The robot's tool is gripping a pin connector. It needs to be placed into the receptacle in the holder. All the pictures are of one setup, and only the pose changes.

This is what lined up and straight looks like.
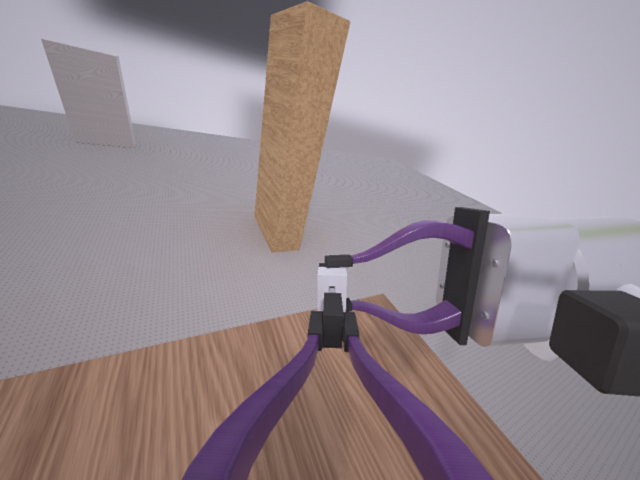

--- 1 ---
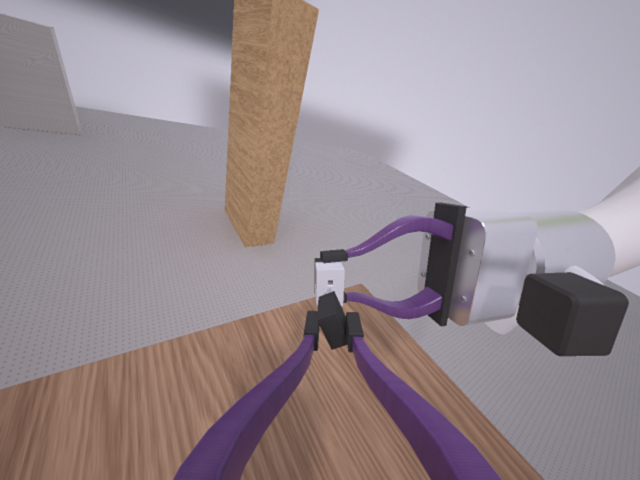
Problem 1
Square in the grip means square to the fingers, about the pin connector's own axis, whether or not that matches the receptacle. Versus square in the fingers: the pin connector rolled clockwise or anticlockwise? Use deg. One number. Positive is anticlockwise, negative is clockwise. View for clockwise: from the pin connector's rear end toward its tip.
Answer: 24

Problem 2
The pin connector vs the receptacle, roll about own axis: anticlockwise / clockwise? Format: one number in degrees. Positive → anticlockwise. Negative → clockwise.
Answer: 24
